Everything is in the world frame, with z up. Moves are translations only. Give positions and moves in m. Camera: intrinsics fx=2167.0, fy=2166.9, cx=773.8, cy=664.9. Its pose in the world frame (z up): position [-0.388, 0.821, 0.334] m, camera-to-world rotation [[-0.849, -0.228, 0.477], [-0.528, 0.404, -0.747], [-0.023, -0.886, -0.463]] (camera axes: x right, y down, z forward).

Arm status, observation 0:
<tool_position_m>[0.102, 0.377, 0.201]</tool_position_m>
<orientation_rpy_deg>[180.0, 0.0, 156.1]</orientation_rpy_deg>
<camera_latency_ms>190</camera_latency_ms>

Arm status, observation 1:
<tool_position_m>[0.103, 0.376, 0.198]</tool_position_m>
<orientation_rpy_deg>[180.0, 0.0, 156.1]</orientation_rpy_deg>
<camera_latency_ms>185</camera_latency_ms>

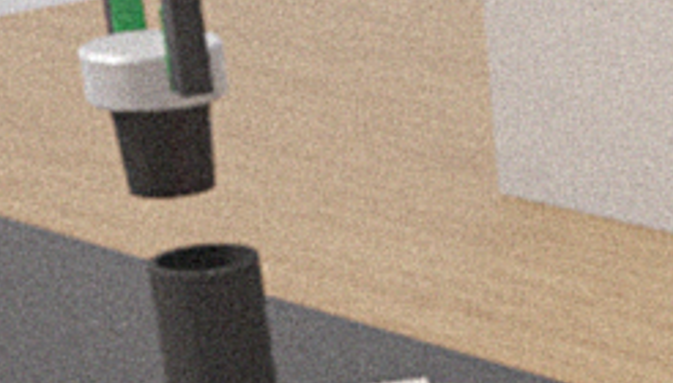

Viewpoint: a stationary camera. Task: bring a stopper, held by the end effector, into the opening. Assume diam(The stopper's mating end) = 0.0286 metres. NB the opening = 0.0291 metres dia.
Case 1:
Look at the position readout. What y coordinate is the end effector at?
0.376
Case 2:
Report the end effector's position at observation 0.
[0.102, 0.377, 0.201]
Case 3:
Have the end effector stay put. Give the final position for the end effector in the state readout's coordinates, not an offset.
[0.103, 0.376, 0.198]
